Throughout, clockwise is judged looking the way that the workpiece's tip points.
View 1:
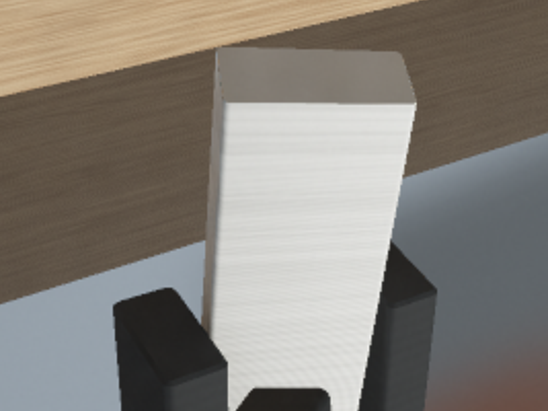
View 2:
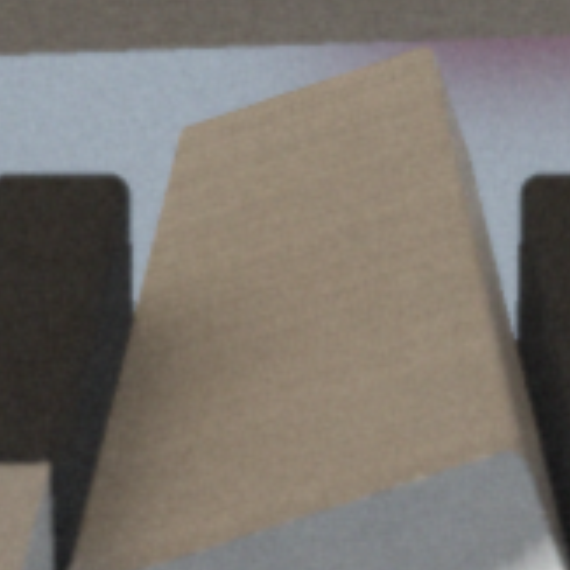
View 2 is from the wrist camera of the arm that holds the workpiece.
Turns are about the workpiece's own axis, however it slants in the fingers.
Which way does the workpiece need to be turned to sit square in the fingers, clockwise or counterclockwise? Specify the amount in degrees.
clockwise, 19.1 degrees
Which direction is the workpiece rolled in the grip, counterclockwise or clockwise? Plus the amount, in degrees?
counterclockwise, 19.1 degrees
